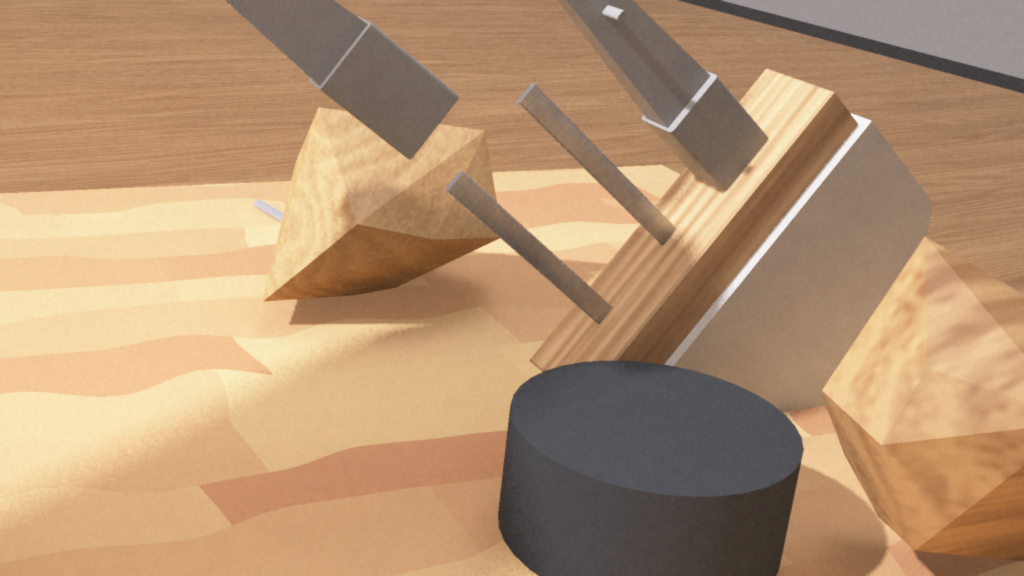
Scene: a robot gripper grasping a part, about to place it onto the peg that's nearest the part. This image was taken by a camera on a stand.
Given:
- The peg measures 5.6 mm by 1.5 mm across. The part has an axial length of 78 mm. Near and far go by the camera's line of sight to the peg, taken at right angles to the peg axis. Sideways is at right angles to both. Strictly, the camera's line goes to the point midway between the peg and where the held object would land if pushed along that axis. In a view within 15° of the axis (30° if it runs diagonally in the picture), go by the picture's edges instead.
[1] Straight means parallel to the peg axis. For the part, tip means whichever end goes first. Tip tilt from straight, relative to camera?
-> 10° toward the camera.

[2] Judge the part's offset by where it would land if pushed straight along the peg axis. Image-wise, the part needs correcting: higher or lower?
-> Lower

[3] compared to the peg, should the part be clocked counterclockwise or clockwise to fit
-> counterclockwise

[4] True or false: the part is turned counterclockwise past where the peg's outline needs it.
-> False

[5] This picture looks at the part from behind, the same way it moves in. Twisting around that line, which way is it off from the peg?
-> Clockwise.
